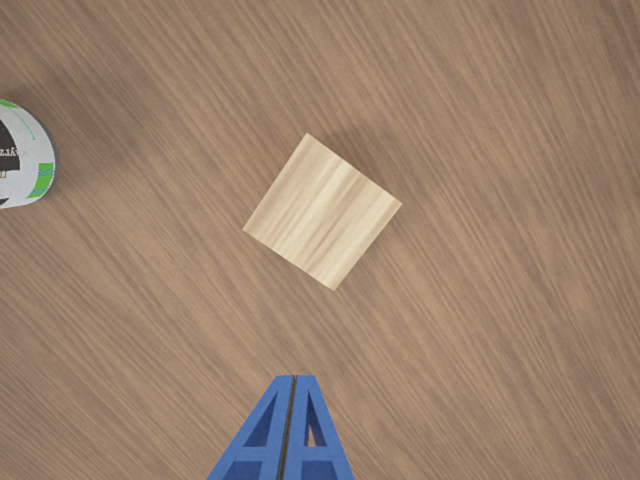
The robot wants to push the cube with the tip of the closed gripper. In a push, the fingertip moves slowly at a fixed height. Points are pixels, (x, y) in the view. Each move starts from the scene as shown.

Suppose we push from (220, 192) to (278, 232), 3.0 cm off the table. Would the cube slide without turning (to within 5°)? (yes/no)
no

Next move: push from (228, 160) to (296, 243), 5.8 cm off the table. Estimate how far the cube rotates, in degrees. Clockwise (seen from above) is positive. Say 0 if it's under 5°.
-38

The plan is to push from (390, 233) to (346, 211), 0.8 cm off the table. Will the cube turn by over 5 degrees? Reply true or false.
false
